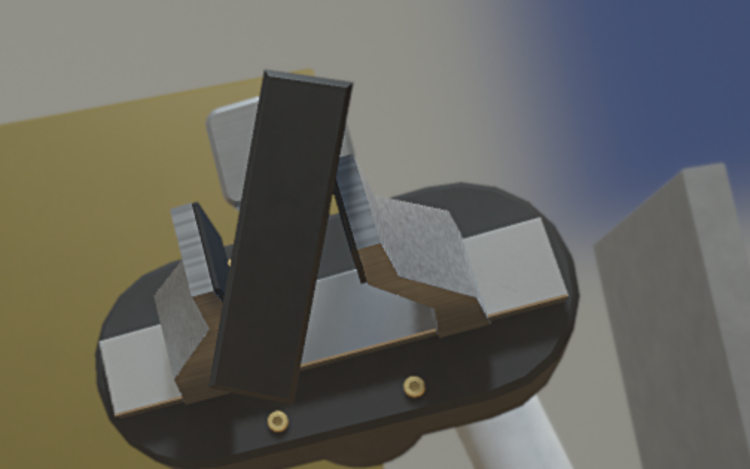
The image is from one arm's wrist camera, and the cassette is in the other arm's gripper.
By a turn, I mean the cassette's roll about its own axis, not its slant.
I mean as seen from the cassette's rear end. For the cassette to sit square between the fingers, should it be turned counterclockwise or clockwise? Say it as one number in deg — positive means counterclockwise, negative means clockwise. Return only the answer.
-27

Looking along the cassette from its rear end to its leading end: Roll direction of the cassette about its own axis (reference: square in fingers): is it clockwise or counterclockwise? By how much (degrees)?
Counterclockwise, 27°

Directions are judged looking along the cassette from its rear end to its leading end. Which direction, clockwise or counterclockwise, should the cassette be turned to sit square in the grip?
Clockwise

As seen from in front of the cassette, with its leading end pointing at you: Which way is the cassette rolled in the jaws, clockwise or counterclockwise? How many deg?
Clockwise, 27°
